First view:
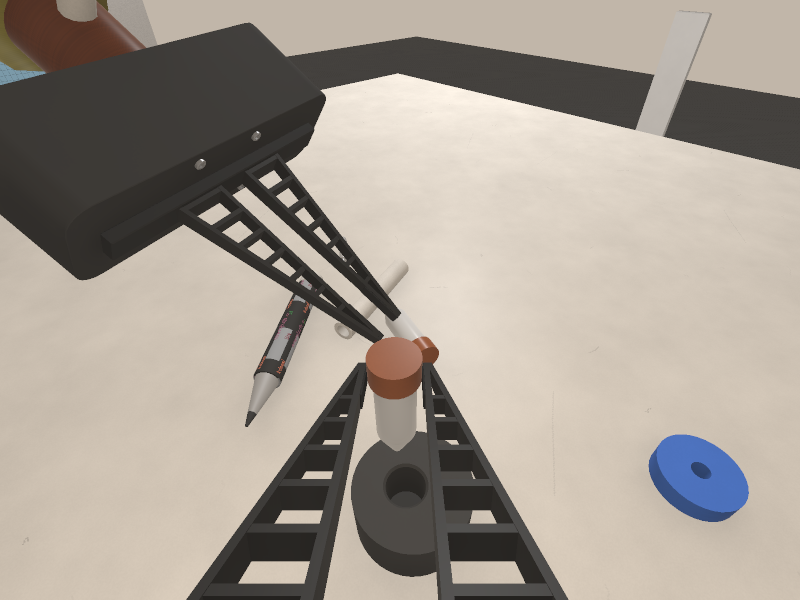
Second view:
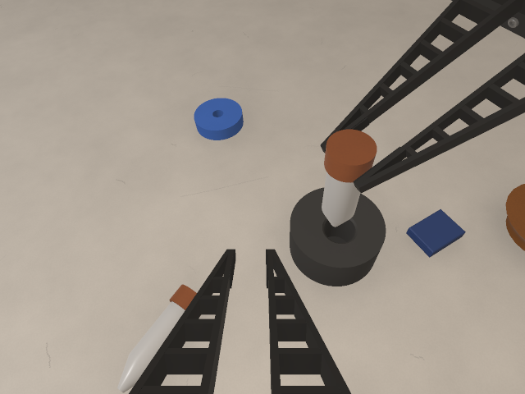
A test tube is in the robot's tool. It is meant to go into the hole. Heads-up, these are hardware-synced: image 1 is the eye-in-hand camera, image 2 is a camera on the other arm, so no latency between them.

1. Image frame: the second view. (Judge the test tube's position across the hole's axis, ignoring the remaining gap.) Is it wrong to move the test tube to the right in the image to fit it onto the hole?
No
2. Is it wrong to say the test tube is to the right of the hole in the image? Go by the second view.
Yes
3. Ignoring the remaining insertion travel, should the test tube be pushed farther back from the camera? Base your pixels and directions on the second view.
Yes.
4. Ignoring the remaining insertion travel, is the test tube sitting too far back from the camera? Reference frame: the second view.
No.
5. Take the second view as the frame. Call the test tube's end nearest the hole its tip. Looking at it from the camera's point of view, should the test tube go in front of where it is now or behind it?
behind
